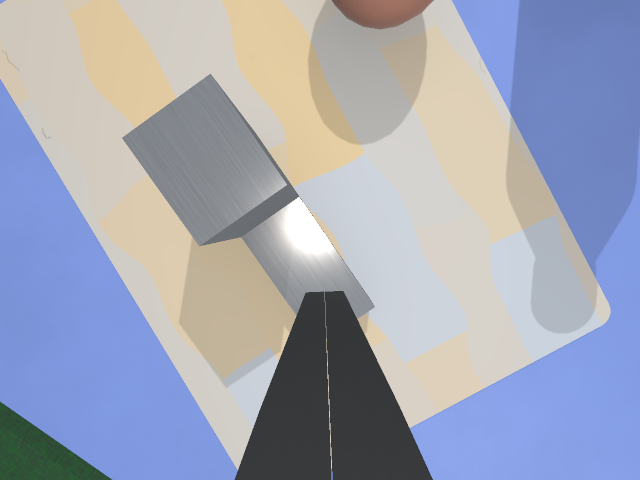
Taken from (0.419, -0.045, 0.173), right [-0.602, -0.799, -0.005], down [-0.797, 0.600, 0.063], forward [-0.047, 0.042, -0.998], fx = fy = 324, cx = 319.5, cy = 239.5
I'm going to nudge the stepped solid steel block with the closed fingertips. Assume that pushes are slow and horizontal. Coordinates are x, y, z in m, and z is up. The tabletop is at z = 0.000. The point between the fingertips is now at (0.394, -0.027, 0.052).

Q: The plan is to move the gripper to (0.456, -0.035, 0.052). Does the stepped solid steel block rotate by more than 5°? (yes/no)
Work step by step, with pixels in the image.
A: The push goes from (324, 299) to (241, 154).
In the image, it goes mostly up.
The center of mass is at (256, 203). Projected to the push's height, it's at (242, 200).
The push's line passes right of the center of mass.
Pushing up, right of the center of mass, turns it counterclockwise.
Answer: yes

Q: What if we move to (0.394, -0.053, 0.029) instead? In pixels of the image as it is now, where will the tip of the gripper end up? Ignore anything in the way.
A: (370, 252)

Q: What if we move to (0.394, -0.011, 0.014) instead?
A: (298, 299)

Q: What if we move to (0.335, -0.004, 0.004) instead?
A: (353, 389)

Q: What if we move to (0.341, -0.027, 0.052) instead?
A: (407, 408)

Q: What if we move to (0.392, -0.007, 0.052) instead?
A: (284, 335)

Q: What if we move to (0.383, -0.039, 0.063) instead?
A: (372, 310)

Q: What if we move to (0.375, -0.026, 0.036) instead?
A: (347, 327)
